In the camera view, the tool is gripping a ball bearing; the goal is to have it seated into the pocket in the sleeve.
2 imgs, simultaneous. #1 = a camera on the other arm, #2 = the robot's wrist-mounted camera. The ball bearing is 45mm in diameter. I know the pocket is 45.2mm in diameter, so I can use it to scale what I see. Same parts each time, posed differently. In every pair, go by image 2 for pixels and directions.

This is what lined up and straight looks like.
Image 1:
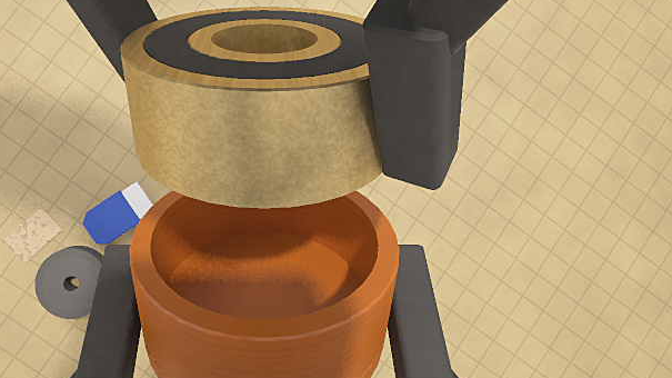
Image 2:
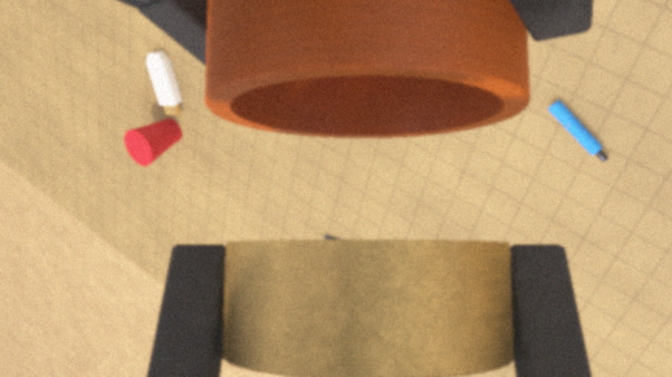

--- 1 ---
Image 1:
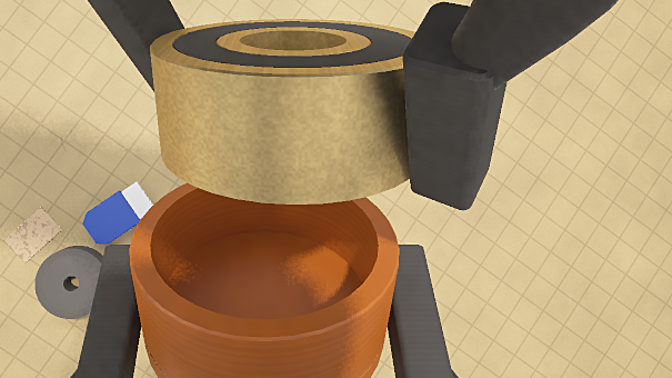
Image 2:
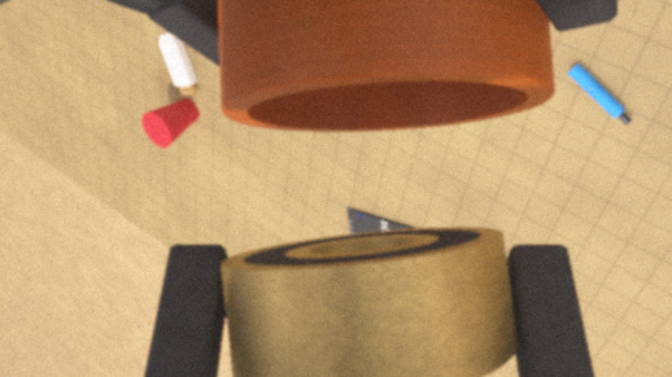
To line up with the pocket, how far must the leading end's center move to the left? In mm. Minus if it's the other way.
-5.0
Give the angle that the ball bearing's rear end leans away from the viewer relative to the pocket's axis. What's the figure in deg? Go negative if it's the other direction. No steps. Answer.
+4
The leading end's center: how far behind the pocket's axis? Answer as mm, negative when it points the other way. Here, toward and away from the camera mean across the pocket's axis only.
+0.9
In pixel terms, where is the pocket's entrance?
(385, 109)
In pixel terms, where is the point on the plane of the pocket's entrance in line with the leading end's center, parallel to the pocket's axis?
(355, 112)
